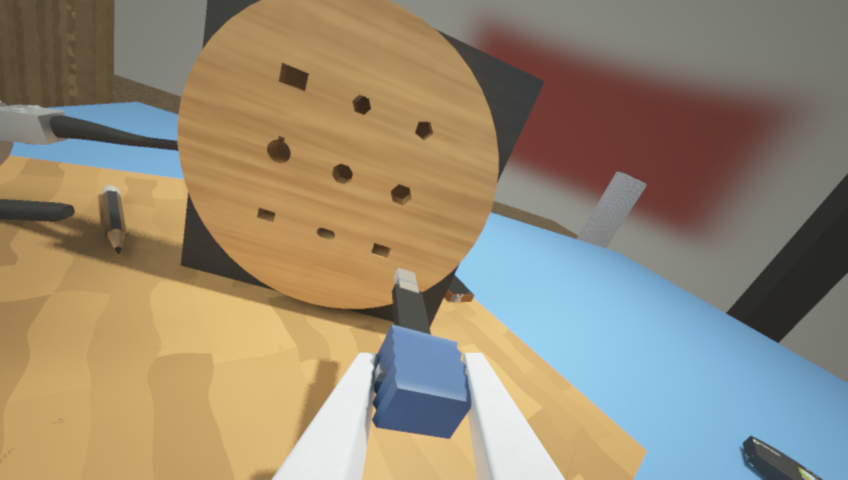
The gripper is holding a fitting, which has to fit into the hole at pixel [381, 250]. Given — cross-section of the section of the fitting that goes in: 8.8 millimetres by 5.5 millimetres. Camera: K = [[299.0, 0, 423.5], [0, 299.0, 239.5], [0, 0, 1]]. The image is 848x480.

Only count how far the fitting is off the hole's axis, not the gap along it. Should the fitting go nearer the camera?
No
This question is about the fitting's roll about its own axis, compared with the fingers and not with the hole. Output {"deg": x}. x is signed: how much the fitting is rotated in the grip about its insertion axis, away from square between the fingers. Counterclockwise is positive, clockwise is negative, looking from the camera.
{"deg": -24}
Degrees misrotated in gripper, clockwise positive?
+24°
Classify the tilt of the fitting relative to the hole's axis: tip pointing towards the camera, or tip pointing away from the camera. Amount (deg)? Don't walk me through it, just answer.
towards, 2°
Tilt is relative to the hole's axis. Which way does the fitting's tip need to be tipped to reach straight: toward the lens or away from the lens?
Away from the lens, by 2°.
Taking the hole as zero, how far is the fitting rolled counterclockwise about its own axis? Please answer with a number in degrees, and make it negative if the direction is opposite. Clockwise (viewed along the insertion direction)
-3
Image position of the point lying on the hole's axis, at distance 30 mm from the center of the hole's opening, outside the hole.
(377, 276)
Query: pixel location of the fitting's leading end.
(404, 274)
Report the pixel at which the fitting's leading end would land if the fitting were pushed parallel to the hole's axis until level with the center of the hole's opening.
(403, 250)
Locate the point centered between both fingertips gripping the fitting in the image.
(420, 363)
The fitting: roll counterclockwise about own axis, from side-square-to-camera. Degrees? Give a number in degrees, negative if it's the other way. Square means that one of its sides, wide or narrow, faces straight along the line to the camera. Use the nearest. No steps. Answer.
-30
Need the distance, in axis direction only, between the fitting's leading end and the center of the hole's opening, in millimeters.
28.9 mm
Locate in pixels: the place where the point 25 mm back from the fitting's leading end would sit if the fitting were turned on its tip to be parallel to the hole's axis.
(404, 304)
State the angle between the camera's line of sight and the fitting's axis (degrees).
31°
